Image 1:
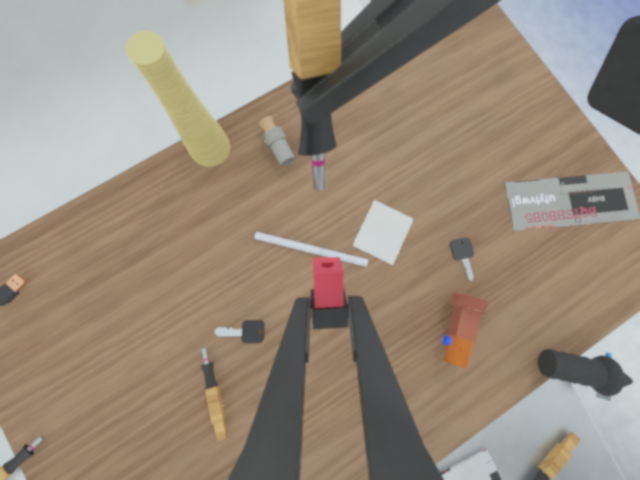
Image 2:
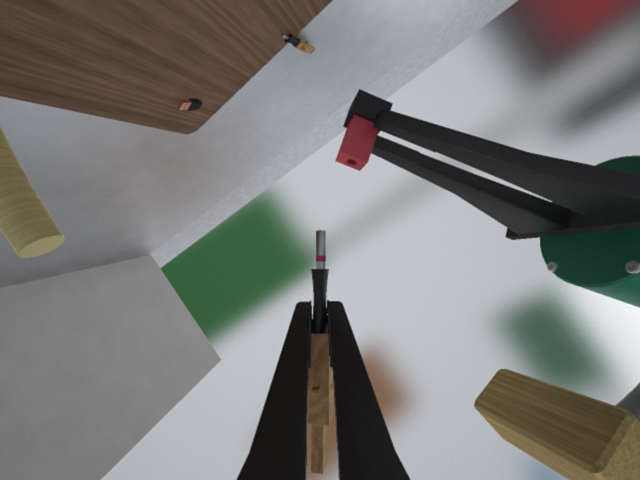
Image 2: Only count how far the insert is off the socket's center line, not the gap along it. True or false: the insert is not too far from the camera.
False
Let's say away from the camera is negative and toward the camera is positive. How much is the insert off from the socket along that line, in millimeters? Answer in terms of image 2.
-1.4 mm
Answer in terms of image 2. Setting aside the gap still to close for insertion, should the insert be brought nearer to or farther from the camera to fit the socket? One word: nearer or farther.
nearer
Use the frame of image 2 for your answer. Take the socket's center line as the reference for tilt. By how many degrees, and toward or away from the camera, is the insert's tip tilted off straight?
3 degrees, toward the camera.
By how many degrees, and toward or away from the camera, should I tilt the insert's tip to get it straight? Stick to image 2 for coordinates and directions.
3 degrees, away from the camera.
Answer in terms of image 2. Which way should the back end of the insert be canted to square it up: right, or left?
It should be canted left.
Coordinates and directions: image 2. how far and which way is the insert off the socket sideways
2.3 mm left
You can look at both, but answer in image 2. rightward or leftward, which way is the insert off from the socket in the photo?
leftward
